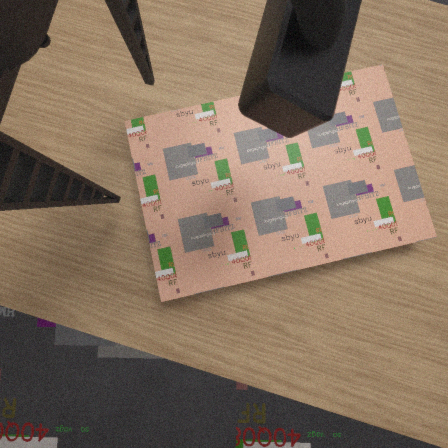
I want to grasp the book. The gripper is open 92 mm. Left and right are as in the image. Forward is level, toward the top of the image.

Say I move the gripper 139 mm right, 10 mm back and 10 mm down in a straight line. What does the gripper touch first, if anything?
The book
